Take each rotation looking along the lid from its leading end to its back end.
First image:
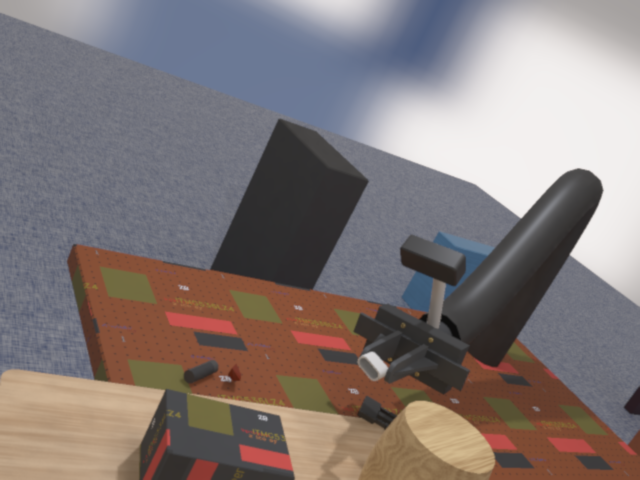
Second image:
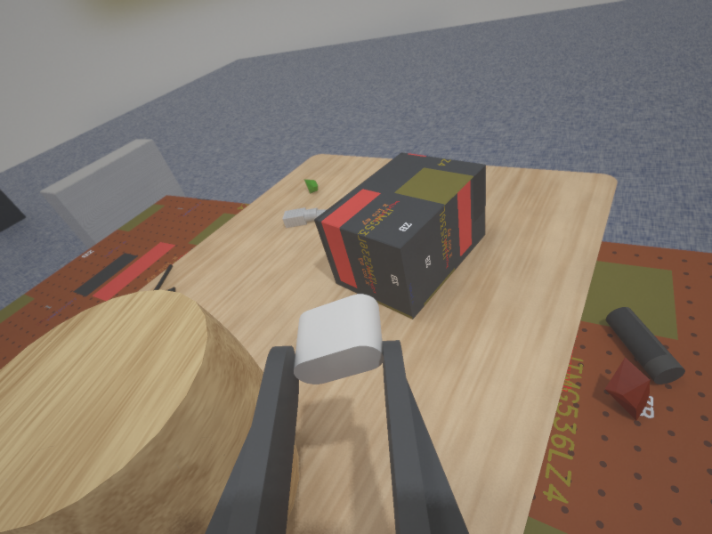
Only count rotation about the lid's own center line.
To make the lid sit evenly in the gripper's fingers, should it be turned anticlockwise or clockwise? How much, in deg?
anticlockwise, 21°

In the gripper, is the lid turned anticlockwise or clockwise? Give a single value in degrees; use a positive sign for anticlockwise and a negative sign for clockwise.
-21
